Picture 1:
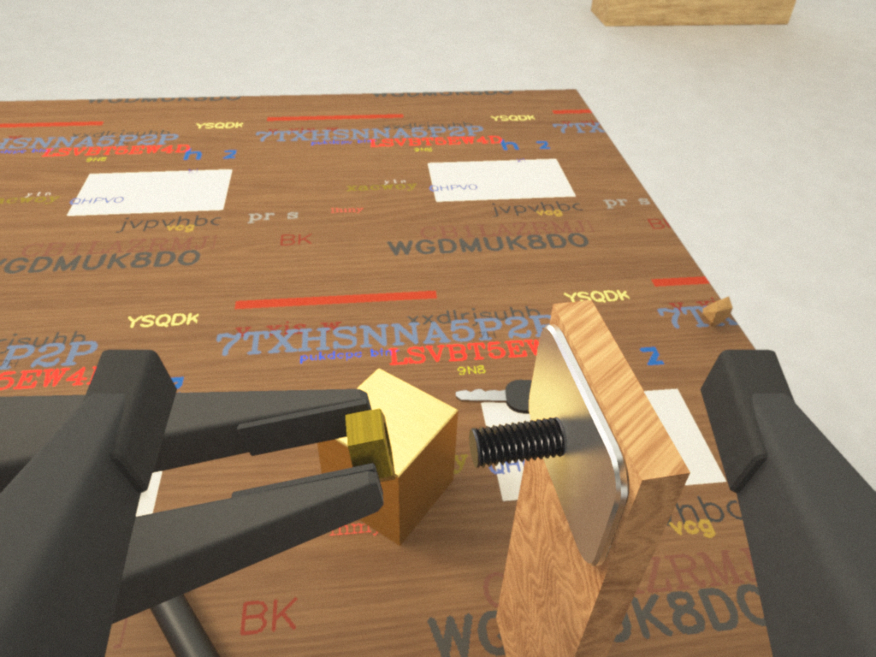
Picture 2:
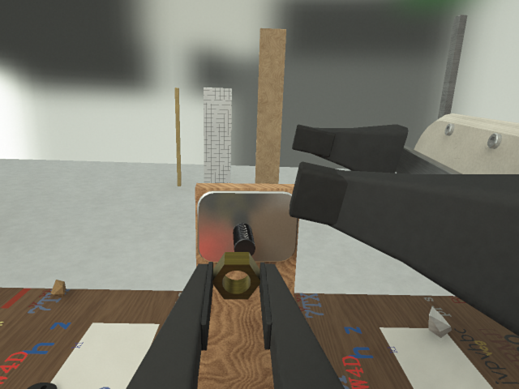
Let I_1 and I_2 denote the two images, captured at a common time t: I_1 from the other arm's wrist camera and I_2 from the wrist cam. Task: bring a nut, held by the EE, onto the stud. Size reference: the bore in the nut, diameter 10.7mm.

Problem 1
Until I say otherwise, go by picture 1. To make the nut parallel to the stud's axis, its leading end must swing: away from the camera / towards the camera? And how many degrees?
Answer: 8 degrees away
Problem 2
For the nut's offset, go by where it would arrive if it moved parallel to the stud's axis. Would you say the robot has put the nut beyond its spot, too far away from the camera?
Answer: Yes
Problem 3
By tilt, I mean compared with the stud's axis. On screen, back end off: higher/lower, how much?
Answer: Lower, 4°
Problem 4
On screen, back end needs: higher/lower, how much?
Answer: Higher, 4°
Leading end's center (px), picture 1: [388, 444]
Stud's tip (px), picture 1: [473, 448]
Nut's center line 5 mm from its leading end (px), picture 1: [368, 448]
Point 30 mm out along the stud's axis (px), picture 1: [347, 465]
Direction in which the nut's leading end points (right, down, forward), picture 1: [0.98, -0.19, 0.04]
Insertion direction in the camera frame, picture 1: [0.98, -0.11, 0.16]
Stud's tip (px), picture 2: [244, 249]
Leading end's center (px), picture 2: [236, 268]
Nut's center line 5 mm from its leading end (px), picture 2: [236, 276]
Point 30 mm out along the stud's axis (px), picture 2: [249, 282]
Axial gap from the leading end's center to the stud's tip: 19.8 mm
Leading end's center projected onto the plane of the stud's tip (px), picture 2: [235, 248]
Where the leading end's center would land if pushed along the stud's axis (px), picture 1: [469, 433]
